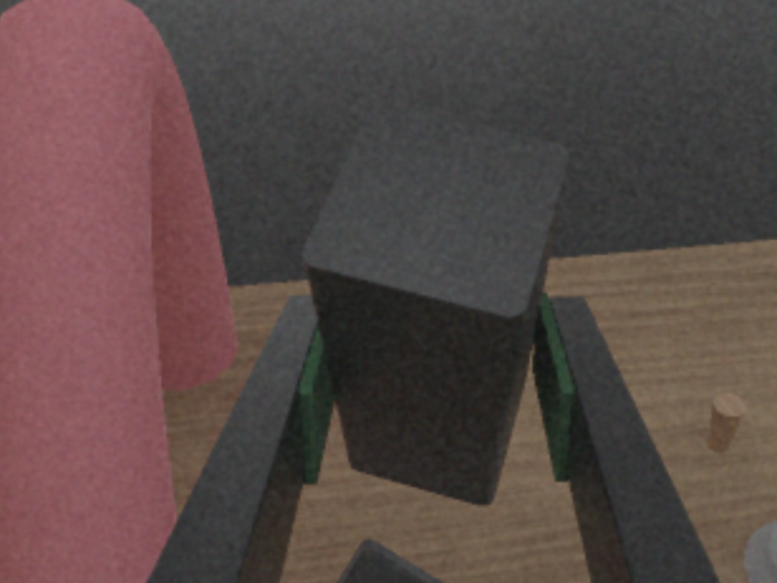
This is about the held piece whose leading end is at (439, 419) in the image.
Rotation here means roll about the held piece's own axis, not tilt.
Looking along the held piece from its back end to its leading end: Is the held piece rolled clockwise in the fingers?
yes
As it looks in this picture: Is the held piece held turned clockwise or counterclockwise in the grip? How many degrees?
17° clockwise
